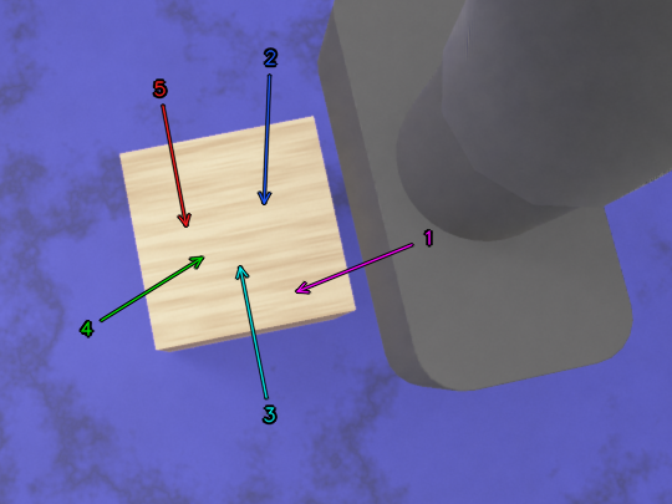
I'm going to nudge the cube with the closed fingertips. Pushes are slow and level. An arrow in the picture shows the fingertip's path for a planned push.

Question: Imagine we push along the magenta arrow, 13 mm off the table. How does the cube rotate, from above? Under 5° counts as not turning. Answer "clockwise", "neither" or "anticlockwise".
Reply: clockwise
